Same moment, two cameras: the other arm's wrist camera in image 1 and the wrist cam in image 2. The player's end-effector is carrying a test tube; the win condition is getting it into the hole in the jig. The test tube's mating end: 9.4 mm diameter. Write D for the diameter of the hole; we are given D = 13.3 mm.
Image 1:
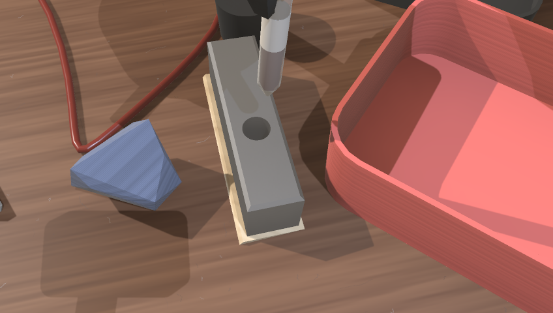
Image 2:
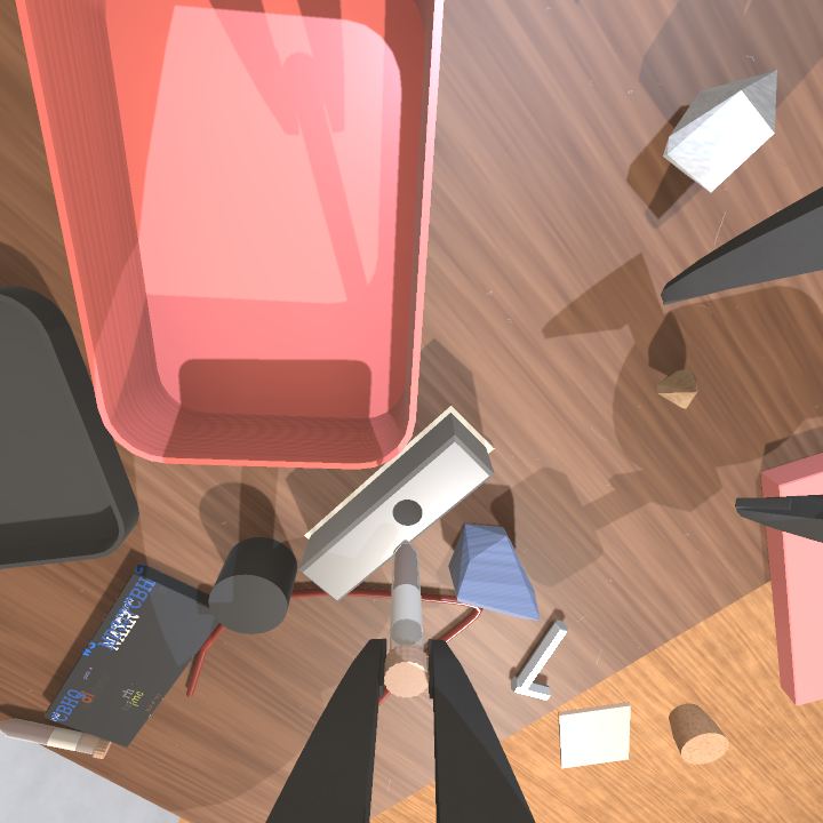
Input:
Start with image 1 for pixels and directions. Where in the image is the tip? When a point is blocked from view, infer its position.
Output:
[267, 93]

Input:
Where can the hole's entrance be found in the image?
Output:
[256, 128]

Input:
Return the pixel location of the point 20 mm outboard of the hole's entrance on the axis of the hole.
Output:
[257, 102]

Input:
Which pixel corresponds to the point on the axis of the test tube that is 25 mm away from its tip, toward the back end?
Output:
[272, 54]

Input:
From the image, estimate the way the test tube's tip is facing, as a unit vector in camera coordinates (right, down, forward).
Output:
[-0.08, 0.47, 0.88]

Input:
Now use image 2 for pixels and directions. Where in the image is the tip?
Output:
[405, 542]

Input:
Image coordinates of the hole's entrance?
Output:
[407, 512]

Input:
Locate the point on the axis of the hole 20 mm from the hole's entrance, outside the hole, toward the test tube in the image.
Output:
[406, 538]

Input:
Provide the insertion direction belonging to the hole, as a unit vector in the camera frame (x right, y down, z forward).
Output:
[0.01, -0.33, 0.94]

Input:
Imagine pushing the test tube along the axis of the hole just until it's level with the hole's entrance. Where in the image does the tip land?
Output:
[407, 503]

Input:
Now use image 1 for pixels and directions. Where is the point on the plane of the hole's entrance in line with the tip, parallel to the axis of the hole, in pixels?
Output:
[265, 132]

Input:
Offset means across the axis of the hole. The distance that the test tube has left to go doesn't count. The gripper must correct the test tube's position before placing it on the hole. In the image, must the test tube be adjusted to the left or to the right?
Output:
To the left

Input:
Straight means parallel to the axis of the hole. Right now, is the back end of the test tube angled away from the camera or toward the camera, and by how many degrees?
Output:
Toward the camera, 3 degrees

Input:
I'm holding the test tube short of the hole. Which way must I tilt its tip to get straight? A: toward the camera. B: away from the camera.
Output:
A

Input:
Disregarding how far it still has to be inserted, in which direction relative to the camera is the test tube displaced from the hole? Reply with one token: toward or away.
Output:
toward

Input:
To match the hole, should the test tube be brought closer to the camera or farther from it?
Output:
Farther

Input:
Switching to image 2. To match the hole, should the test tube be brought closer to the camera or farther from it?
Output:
Farther
